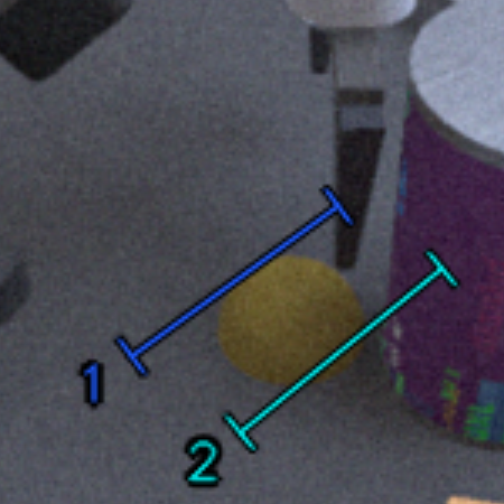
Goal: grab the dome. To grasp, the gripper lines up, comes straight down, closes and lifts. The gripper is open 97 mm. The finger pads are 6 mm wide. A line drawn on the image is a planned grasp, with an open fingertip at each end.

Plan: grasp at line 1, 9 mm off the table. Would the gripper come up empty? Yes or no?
Yes
